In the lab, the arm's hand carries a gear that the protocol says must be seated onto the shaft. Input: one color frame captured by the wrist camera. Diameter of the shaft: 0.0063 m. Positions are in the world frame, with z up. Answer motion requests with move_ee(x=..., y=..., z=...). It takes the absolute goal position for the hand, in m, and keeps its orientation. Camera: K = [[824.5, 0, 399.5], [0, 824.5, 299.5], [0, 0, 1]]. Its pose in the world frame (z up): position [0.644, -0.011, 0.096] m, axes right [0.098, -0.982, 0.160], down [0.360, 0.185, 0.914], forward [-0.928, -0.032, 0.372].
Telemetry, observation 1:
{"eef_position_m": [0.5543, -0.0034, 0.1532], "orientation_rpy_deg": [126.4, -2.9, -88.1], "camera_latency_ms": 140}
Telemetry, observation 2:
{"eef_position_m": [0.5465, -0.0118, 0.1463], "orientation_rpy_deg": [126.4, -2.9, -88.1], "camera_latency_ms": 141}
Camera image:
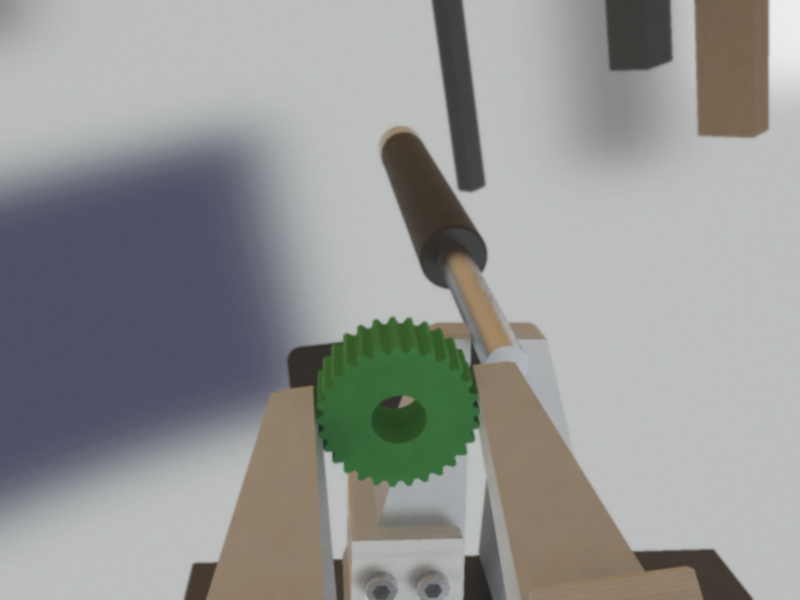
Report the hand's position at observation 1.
[0.5543, -0.0034, 0.1532]
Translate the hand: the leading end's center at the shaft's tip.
move_ee(x=0.5441, y=-0.0278, z=0.1478)
